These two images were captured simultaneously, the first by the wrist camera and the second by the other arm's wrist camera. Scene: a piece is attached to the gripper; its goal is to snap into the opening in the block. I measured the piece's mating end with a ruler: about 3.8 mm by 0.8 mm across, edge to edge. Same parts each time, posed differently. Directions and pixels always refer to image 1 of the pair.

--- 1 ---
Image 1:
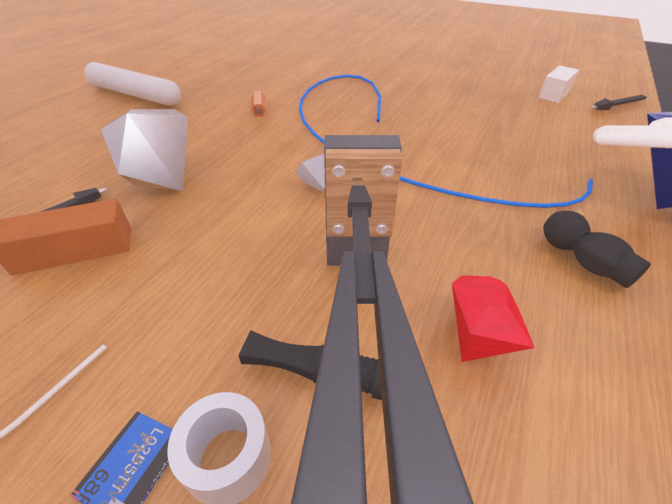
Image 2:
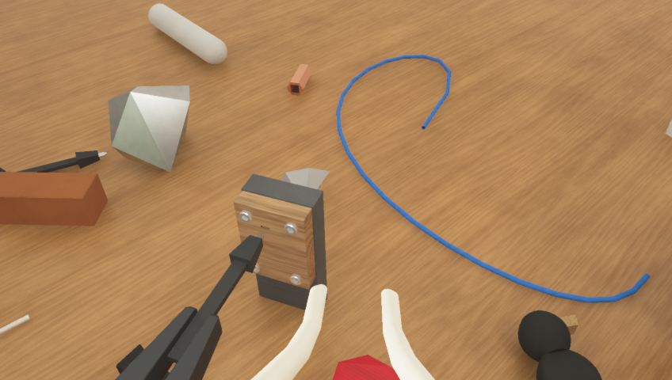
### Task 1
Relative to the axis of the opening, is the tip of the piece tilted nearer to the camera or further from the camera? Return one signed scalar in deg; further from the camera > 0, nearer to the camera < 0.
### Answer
0.0
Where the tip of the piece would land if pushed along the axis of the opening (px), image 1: (357,179)

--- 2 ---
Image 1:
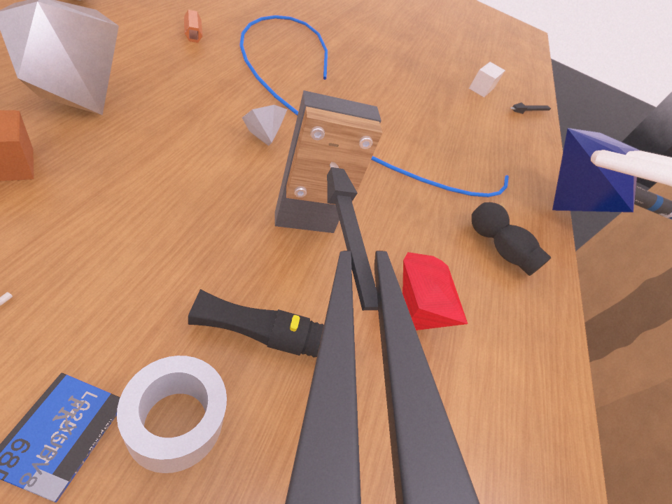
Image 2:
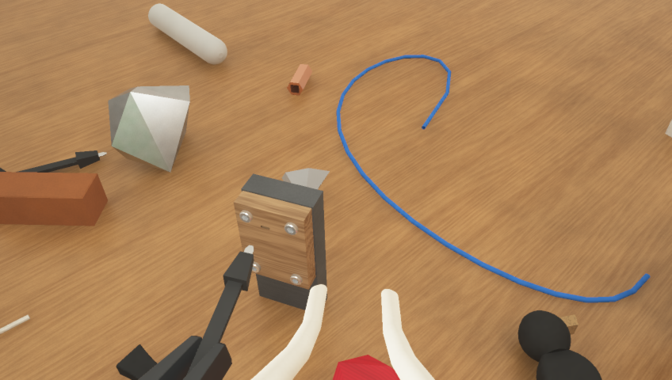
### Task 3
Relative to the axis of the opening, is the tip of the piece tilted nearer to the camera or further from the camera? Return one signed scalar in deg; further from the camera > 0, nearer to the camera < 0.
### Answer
-8.4
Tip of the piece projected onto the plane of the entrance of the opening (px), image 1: (330,146)

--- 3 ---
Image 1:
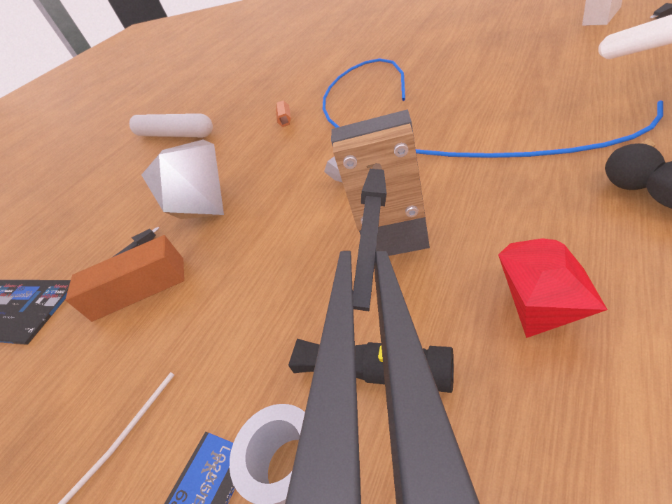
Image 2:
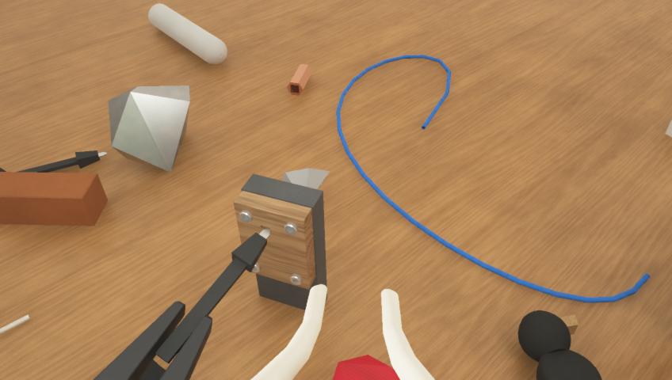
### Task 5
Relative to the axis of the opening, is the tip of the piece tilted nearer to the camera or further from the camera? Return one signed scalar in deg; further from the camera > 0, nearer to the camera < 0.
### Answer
-11.2
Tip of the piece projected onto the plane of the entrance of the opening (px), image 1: (377,161)

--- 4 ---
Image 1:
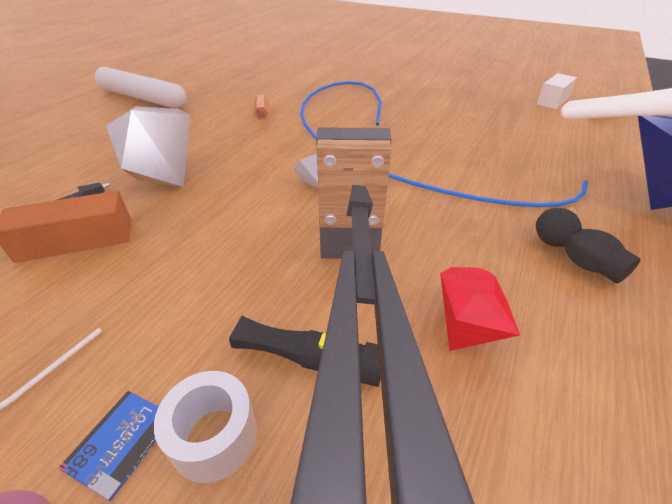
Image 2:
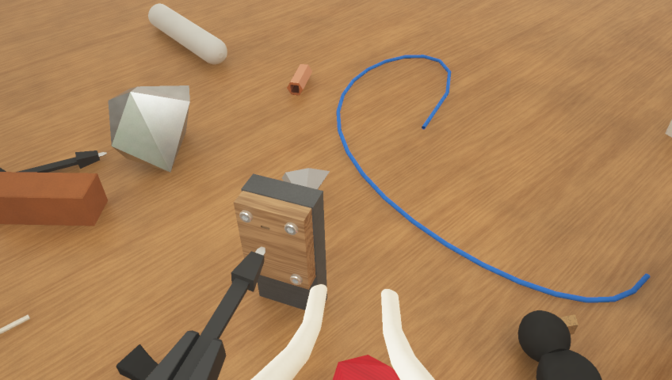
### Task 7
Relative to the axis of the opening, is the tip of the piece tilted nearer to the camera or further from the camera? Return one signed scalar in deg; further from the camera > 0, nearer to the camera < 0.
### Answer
-1.9
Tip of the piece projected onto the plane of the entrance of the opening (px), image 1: (357,170)
